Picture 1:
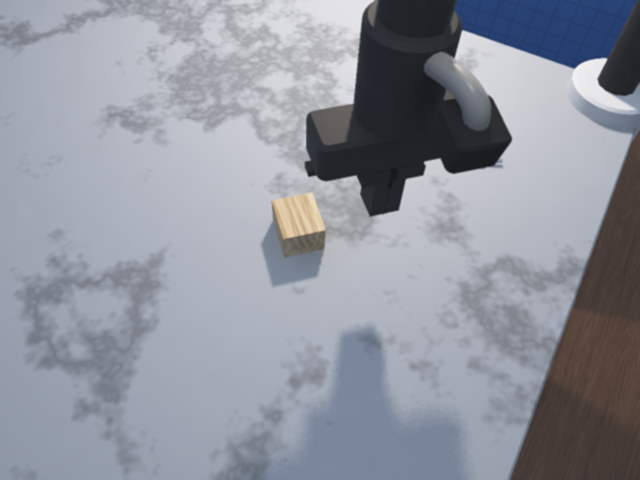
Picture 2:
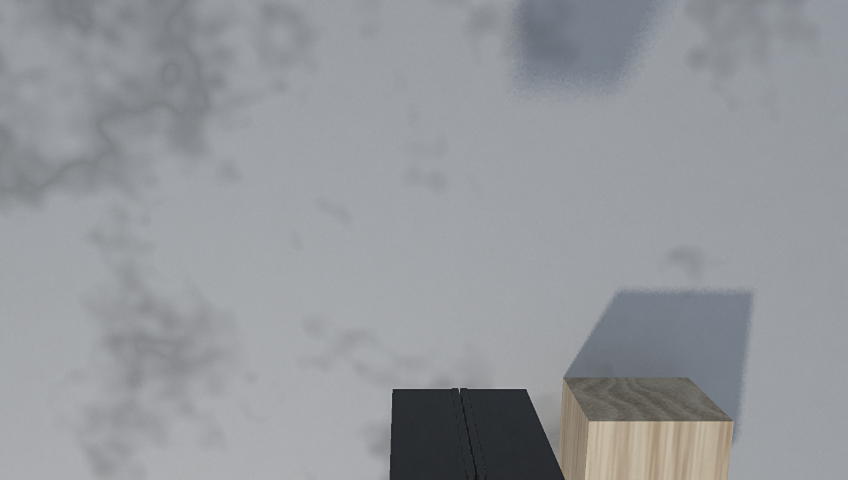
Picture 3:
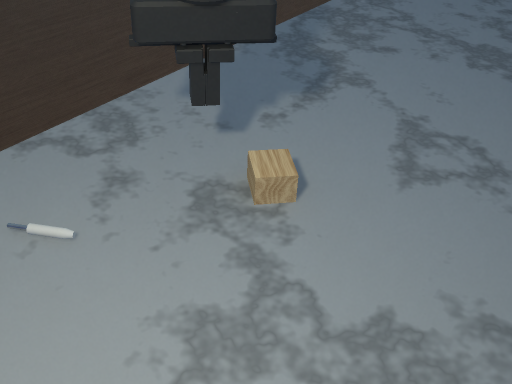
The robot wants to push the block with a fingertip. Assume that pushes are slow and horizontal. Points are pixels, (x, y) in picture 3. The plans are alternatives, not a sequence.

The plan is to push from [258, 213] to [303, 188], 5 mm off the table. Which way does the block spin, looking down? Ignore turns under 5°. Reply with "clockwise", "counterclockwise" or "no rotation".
counterclockwise

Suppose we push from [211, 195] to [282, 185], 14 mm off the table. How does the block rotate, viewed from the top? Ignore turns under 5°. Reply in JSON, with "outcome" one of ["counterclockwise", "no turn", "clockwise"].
{"outcome": "counterclockwise"}

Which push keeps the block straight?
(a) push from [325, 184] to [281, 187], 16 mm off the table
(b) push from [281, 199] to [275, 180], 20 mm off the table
(b)
